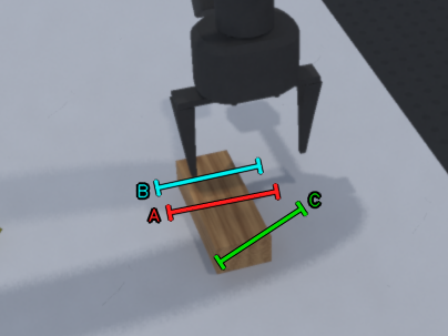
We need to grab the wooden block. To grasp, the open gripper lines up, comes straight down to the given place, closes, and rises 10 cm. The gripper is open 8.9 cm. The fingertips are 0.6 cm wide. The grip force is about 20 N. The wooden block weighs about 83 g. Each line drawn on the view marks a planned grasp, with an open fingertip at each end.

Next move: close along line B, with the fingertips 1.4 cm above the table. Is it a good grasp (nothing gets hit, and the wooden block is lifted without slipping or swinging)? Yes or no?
Yes
